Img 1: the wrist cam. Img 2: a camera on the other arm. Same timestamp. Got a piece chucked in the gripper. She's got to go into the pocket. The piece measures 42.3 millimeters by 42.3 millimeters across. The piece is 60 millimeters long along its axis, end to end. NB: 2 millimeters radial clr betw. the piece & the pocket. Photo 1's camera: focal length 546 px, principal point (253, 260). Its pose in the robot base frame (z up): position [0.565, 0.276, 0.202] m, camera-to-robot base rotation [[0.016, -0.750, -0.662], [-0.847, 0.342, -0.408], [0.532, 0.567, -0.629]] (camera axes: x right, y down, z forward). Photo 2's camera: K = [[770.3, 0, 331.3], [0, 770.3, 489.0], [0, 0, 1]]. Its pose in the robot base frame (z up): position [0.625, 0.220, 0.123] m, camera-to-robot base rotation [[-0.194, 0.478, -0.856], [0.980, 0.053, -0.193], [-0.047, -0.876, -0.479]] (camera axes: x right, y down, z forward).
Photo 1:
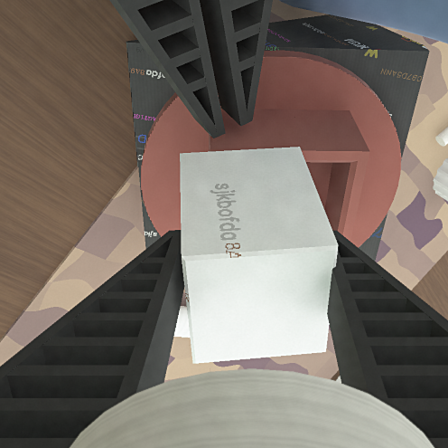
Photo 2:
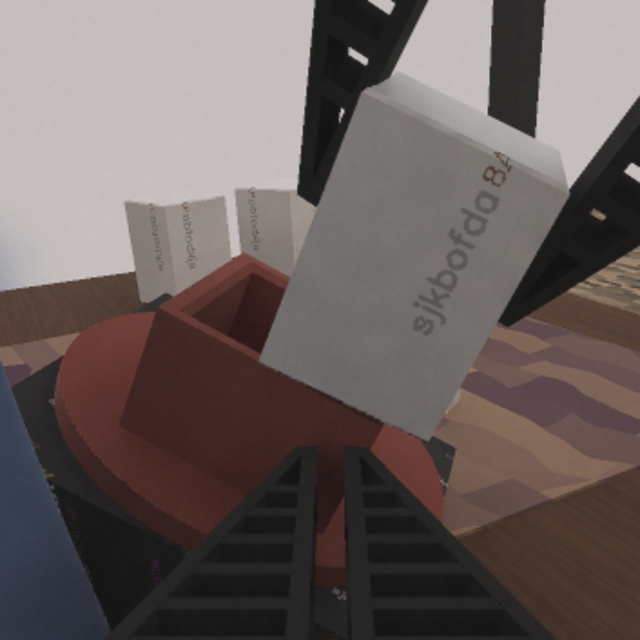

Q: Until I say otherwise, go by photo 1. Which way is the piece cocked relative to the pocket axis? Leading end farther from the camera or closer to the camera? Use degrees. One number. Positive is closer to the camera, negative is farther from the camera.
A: -2

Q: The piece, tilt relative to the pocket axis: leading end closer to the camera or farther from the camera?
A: farther

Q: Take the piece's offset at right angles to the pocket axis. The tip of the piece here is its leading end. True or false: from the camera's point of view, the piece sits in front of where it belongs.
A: True

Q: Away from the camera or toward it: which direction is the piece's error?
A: Toward the camera.

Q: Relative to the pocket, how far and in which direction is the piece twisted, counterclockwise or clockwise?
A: It's twisted 3° counterclockwise.

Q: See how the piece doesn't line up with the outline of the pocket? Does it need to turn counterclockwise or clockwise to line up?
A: clockwise

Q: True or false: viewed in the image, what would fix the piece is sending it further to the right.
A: True

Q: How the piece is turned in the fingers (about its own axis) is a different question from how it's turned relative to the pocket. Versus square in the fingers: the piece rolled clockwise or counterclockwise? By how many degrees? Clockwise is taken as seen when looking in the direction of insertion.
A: 0°

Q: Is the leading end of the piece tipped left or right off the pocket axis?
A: left

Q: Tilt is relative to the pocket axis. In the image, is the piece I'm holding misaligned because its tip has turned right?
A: No

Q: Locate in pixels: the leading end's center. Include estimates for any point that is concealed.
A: (241, 200)

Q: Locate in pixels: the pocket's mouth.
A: (283, 216)

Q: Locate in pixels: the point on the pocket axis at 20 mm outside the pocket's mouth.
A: (290, 248)

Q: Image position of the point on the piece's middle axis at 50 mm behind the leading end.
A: (256, 287)

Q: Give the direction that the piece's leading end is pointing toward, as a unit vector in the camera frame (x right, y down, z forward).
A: [-0.11, -0.62, 0.78]

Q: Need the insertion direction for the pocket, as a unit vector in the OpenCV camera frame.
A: [-0.08, -0.64, 0.76]

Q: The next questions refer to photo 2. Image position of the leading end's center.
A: (358, 368)

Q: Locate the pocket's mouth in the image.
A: (304, 329)

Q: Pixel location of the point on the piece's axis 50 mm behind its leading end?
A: (451, 172)

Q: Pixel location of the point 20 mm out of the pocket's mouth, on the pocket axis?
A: (336, 259)

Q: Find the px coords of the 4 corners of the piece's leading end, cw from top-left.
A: (303, 306), (439, 370), (423, 441), (262, 365)

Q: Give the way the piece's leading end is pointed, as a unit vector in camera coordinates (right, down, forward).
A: [-0.37, 0.74, 0.56]

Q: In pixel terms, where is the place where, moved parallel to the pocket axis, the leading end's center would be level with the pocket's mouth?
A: (356, 372)

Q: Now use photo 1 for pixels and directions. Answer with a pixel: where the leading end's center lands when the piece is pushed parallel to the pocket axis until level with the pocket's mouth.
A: (240, 197)
